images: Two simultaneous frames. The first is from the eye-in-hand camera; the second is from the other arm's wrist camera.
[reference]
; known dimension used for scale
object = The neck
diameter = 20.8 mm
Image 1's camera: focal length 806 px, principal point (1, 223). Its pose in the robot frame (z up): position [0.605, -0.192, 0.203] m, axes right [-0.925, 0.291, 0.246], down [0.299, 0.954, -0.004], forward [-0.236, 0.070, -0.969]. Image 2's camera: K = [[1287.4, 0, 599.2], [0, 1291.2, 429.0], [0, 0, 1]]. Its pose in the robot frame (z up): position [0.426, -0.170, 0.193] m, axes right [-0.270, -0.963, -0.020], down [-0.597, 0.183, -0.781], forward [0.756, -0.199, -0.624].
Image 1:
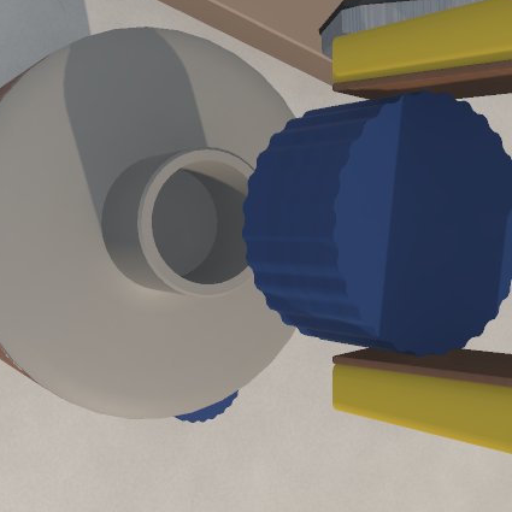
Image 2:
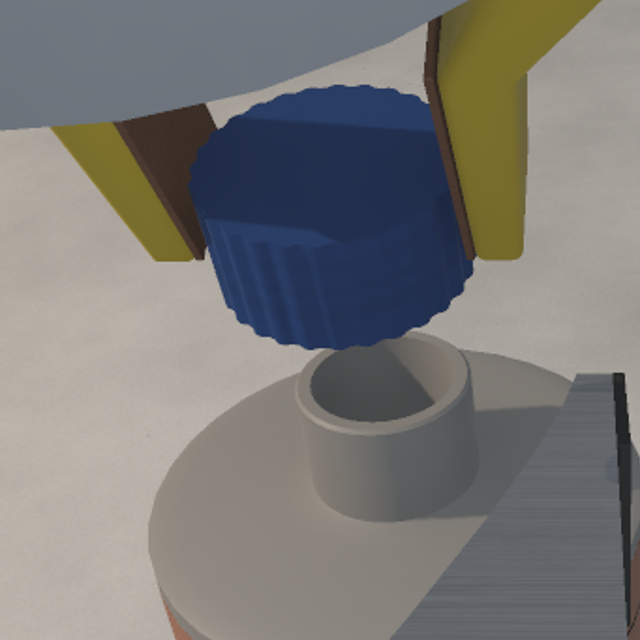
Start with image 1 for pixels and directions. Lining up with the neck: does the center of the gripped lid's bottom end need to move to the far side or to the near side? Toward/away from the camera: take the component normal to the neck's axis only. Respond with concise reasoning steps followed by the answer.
Image 1: leading end at (335, 223), neck at (208, 222)
Image 2: leading end at (349, 262), neck at (382, 377)
Let g be the gap along the axis, d the offset away from image 1's camera, and s the offset downward in image 1
s ≈ 0.3 mm
In image 1 it looks 14.2 mm out along the axis: 0.48 g + 0.88 d = 14.2
In image 2 it looks 12.5 mm out along the axis: 0.81 g - 0.56 d + 0.14 s = 12.5
Solving: g = 19.3 mm, d = 5.6 mm
Answer: near side

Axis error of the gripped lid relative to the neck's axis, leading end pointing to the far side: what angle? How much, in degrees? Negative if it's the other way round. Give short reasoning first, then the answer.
If it were straight, the gripped lid would be seen about 37° from end-on
It's seen about 45° from end-on
Its tail end leans 45 - 37 = 8° to the far side, so its leading end points to the near side
Answer: -8
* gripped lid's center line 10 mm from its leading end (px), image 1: (409, 223)
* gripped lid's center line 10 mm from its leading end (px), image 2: (332, 184)
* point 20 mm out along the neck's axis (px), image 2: (360, 228)
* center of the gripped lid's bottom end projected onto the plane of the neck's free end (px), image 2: (372, 406)
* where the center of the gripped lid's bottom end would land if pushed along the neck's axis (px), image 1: (245, 224)
